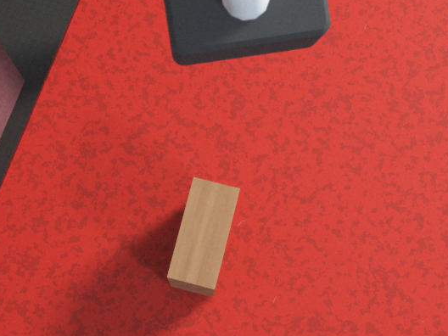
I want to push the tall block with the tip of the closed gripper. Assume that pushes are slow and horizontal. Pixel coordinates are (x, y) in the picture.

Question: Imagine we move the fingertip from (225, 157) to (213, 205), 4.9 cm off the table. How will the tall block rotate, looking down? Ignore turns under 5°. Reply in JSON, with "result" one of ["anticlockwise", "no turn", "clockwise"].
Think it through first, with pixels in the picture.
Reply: In the picture, it goes mostly down.
The center of mass is at (203, 240).
The push's line passes through the center of mass.
Pushing down, through the center of mass, slides it with almost no turn.
Answer: {"result": "no turn"}
